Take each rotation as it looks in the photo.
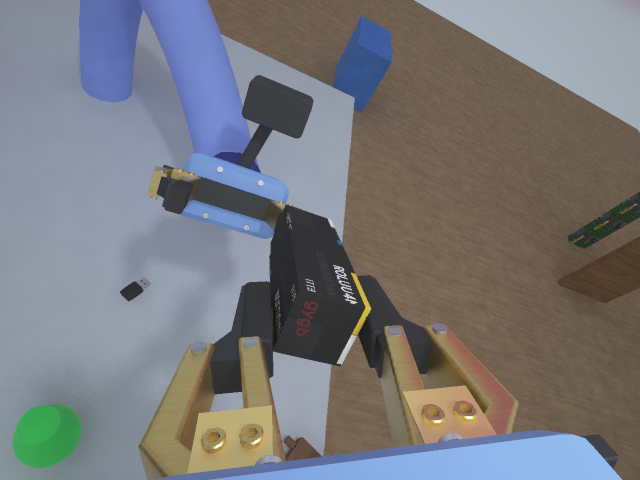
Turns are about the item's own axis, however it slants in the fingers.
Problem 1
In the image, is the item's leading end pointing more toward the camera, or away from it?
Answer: away

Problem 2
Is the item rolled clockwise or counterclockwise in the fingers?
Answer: clockwise
